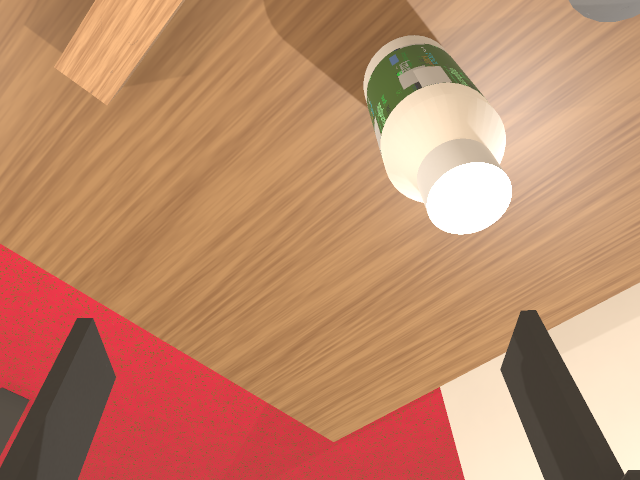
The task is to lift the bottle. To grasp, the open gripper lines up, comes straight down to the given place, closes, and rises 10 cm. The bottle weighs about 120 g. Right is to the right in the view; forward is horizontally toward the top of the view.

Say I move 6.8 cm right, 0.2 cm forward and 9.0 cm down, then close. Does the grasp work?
Yes.
